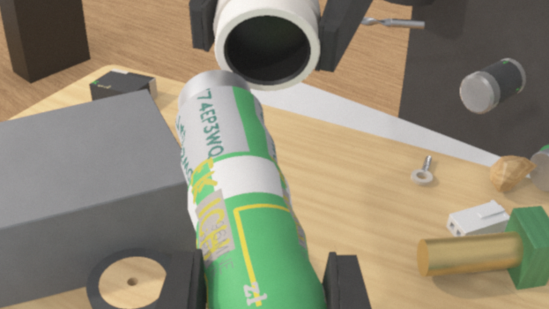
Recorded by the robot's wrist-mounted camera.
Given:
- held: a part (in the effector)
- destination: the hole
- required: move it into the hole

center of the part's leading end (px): (214, 97)
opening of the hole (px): (267, 52)
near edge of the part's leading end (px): (215, 69)
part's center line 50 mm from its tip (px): (245, 226)
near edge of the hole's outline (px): (271, 18)
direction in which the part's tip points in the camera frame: [-0.23, -0.68, 0.70]
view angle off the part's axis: 42°
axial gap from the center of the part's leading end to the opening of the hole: 4.5 mm
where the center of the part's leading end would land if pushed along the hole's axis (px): (215, 88)

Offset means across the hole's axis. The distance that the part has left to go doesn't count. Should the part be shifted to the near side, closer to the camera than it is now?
Yes

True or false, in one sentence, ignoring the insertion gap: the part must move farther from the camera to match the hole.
False, it must not move farther from the camera.

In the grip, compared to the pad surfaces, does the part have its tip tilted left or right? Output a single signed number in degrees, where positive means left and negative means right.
14

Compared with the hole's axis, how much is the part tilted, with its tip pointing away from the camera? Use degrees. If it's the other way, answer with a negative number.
2

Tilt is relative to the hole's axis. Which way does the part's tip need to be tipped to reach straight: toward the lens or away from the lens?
Toward the lens, by 2°.
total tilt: 14°
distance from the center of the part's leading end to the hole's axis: 22.5 mm
